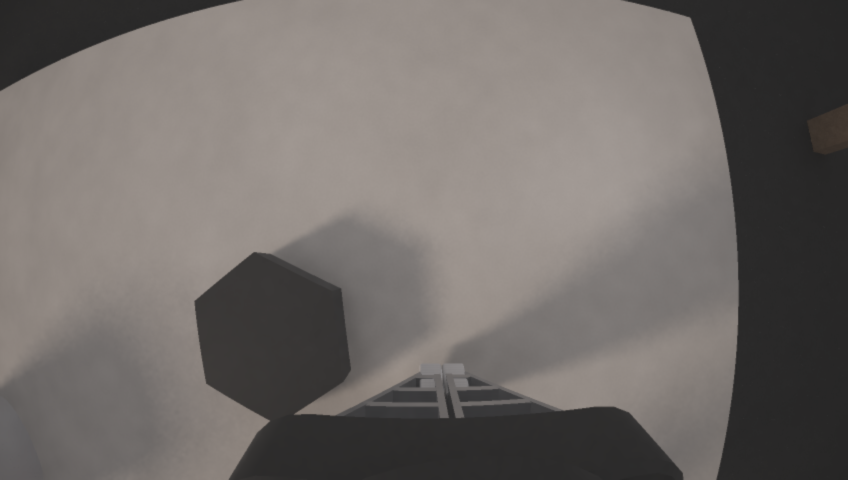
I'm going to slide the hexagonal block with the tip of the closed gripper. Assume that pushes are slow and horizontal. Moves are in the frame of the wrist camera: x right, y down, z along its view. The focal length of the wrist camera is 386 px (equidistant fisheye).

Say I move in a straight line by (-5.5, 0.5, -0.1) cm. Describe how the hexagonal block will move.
It slides, and turns clockwise by about 25° (seen from above).

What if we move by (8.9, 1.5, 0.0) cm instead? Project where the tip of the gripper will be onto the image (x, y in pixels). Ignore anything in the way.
(629, 400)

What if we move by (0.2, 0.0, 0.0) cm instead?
(444, 384)

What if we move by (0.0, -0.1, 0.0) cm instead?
(441, 381)
